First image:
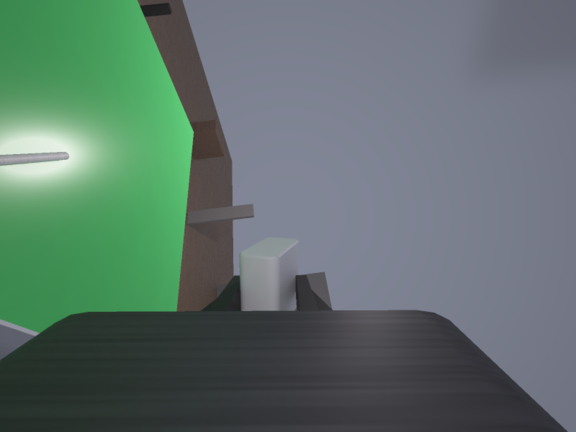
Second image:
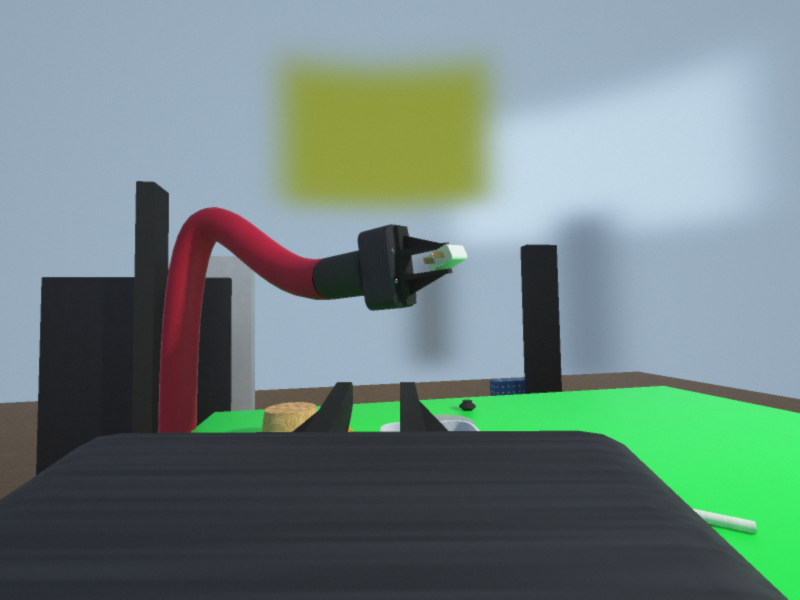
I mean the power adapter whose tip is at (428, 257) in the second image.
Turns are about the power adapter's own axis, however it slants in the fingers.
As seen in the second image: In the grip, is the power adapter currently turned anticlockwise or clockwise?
anticlockwise
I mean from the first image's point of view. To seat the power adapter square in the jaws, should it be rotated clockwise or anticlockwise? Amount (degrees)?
anticlockwise, 19.2°
